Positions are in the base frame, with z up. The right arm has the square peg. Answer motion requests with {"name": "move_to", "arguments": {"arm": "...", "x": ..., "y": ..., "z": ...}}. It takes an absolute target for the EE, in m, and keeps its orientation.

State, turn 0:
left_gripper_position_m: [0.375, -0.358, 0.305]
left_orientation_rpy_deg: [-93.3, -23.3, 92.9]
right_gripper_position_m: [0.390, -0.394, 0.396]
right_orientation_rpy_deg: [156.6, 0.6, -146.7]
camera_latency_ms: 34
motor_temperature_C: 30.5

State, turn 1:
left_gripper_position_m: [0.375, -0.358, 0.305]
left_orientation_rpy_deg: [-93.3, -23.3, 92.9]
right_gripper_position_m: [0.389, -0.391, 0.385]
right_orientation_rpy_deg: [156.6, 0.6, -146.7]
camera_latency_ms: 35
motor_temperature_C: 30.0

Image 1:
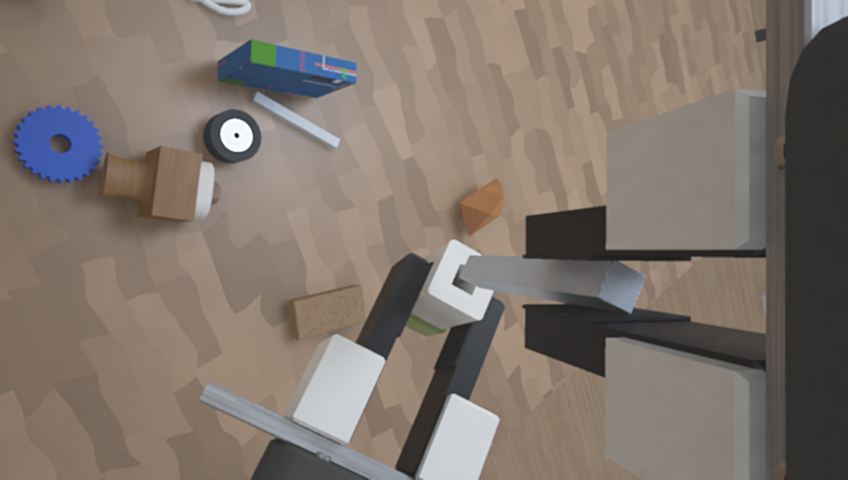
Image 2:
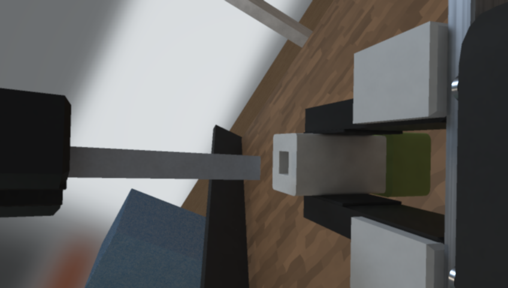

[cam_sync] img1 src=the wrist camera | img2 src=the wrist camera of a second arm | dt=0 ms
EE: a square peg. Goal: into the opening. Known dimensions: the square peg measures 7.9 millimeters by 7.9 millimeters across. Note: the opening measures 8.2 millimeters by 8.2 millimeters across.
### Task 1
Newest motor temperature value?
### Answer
30.0 C
